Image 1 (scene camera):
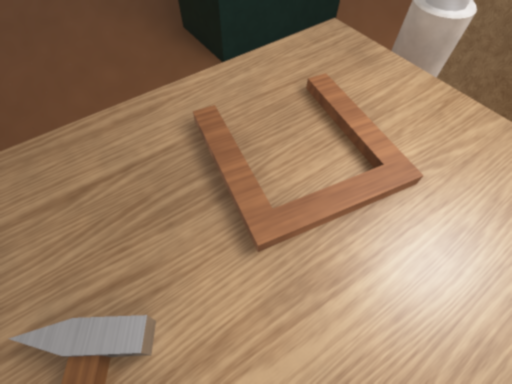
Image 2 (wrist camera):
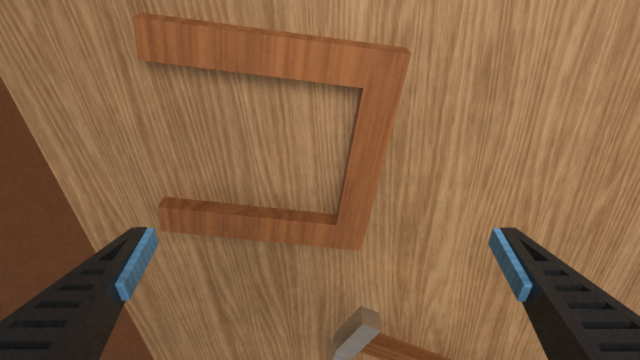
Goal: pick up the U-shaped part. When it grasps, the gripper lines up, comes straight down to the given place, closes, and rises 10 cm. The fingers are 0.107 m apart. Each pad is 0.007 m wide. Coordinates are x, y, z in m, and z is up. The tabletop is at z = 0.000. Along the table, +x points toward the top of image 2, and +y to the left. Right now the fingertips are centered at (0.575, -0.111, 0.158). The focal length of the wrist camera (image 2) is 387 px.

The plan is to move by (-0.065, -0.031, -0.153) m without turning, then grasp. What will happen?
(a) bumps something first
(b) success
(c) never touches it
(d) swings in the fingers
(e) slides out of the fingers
b

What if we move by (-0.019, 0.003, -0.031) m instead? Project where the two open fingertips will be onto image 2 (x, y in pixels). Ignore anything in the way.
(186, 220) and (443, 220)

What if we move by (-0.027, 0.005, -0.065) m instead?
(206, 187) and (419, 187)
